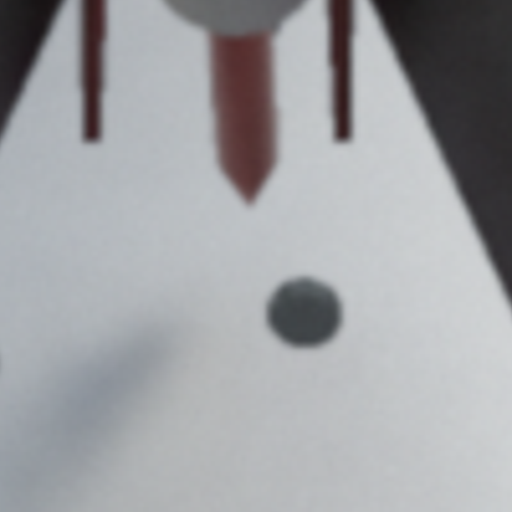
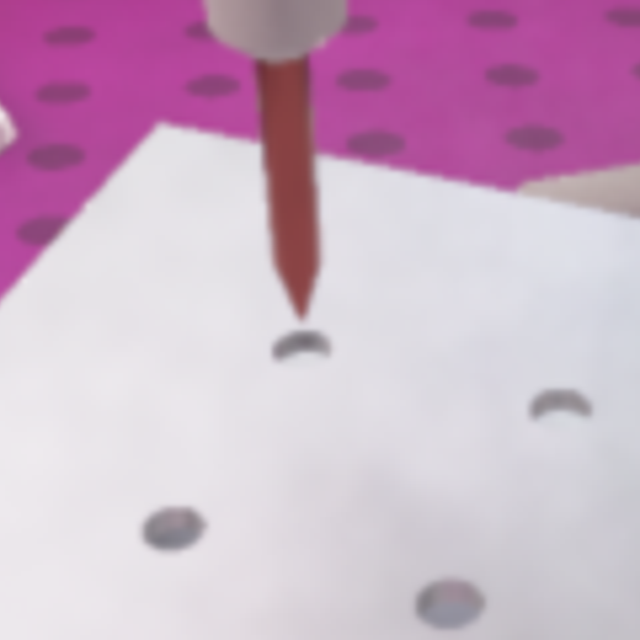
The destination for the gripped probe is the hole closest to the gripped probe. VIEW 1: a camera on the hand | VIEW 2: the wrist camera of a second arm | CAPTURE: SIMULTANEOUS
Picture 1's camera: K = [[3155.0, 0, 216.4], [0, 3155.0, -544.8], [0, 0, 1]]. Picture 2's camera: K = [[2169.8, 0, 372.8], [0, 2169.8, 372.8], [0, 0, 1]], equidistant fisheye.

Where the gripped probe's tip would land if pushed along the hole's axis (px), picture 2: (310, 390)
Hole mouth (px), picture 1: (304, 312)

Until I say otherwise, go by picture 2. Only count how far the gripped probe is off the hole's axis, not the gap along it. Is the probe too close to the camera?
Yes.

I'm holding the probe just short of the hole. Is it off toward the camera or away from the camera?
It's off toward the camera.
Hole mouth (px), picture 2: (301, 349)
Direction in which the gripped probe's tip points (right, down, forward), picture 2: [0.04, 0.75, 0.66]
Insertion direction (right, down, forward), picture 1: [0.00, 0.67, 0.74]
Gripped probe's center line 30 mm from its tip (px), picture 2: (279, 34)
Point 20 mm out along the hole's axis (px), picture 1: (310, 176)
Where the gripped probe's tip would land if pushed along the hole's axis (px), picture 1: (248, 256)

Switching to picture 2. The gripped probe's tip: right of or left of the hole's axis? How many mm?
Right, 0.3 mm
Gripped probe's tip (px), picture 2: (302, 321)
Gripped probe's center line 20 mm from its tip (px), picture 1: (241, 57)

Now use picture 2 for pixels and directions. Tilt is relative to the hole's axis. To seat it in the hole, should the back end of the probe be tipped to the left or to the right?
left
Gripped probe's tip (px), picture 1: (249, 203)
